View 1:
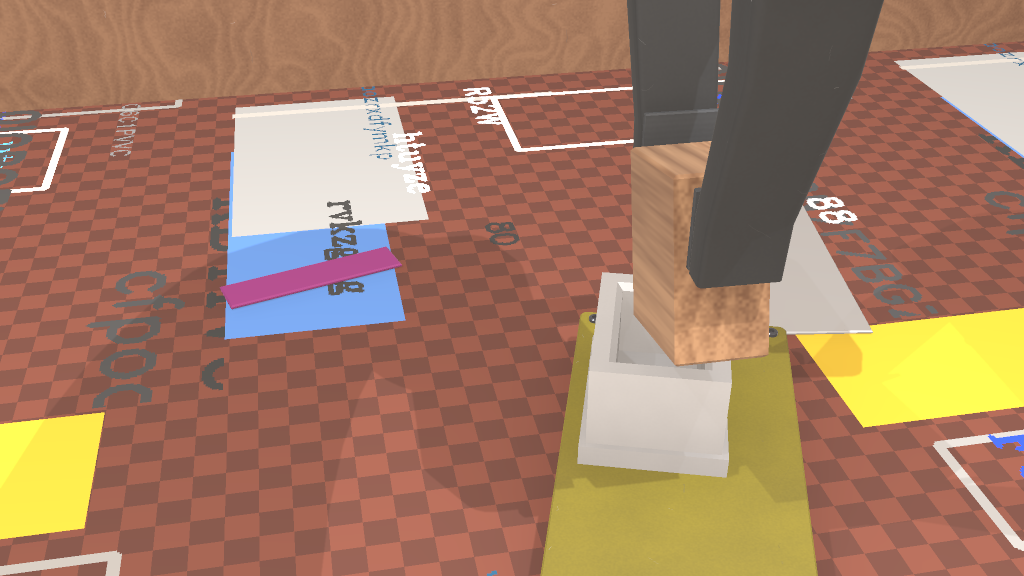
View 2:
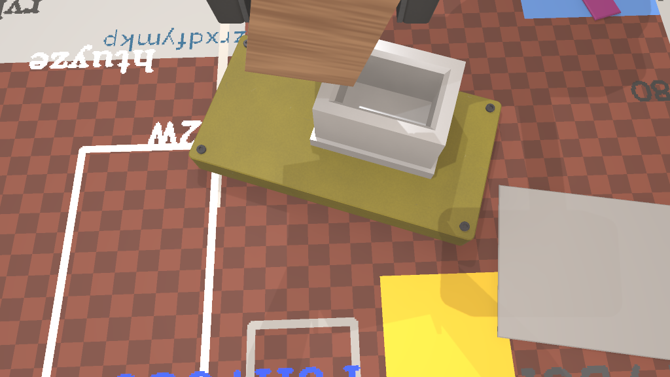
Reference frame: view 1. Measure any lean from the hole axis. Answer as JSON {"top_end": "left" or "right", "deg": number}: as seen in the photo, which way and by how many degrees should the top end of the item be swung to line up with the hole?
{"top_end": "right", "deg": 5.7}
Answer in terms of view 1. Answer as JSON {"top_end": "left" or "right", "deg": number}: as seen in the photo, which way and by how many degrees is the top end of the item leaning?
{"top_end": "left", "deg": 5.7}
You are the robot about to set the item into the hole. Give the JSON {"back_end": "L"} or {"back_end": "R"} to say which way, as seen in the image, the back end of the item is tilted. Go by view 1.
{"back_end": "L"}
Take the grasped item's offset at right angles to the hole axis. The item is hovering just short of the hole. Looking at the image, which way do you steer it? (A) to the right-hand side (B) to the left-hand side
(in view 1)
B
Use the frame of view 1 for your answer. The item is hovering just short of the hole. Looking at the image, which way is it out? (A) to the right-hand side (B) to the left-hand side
A
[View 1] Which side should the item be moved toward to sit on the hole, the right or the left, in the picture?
left
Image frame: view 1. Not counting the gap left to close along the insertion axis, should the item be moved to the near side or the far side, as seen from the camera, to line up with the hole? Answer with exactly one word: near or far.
far
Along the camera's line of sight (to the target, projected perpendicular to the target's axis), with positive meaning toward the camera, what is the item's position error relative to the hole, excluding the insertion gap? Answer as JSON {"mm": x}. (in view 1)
{"mm": 34}
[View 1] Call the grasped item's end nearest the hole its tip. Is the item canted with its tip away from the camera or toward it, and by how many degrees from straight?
Tip toward the camera, 13.4°
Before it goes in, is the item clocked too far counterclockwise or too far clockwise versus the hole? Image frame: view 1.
counterclockwise
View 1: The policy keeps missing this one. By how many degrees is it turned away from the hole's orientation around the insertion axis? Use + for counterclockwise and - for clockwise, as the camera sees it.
17.1°
